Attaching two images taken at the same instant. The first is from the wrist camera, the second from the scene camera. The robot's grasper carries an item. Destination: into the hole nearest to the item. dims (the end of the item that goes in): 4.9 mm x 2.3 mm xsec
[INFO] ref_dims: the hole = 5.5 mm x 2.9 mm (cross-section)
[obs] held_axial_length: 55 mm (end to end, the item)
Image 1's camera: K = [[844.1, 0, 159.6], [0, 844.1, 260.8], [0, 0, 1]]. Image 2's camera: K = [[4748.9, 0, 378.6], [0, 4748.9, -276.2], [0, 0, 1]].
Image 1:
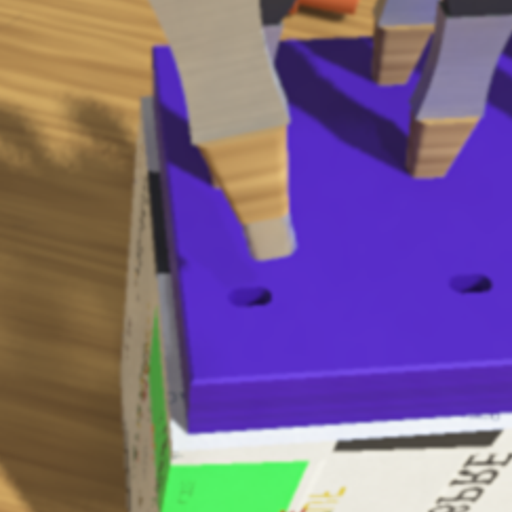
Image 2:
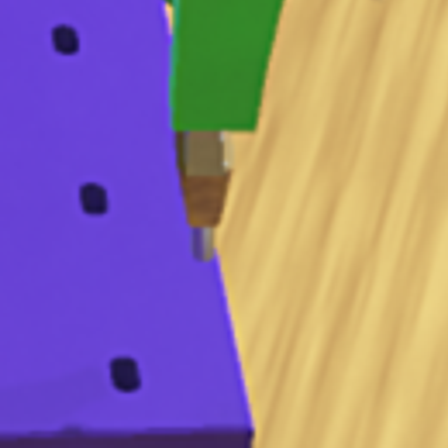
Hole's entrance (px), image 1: (250, 296)
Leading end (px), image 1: (273, 250)
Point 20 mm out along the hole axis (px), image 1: (265, 180)
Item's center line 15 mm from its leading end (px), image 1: (243, 137)
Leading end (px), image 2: (203, 242)
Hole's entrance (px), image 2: (125, 374)
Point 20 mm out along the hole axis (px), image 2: (140, 212)
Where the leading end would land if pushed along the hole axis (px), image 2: (189, 371)
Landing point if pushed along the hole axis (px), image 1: (259, 339)
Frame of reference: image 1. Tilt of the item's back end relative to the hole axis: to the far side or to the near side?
Far side
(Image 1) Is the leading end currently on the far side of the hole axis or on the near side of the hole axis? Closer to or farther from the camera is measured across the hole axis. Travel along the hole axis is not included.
Near side
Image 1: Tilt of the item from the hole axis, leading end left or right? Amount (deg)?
16° right
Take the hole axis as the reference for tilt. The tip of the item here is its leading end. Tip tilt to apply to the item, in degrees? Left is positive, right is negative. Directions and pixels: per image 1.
+16°
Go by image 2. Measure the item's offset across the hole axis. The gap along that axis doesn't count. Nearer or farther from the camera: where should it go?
nearer
